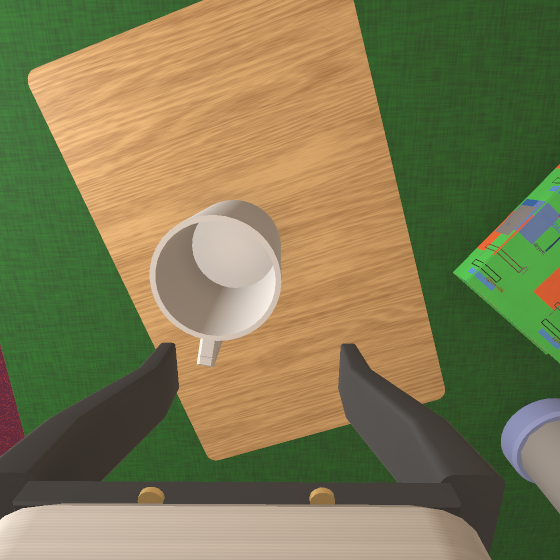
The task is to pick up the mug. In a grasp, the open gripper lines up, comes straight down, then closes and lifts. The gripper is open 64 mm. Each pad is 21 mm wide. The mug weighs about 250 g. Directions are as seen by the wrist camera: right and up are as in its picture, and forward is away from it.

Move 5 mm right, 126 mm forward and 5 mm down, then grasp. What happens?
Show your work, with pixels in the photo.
Open fingertips: [231, 332] and [318, 333]
Their height above the table: 68 mm
Way in: a finger hits the mug at [219, 332].
Answer: A finger hits the mug on the way in.

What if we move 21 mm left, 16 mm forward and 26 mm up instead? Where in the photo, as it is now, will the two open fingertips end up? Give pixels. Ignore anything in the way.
[139, 299] and [285, 300]

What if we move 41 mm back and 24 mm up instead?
[136, 315] and [362, 316]

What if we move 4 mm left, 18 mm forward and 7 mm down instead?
[179, 373] and [323, 374]

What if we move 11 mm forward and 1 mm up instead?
[184, 358] and [335, 359]

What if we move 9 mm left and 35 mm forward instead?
[178, 349] and [308, 350]

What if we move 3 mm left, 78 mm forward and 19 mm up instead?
[208, 304] and [313, 305]

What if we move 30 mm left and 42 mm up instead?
[102, 259] and [263, 260]

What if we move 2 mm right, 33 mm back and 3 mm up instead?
[153, 381] and [363, 382]
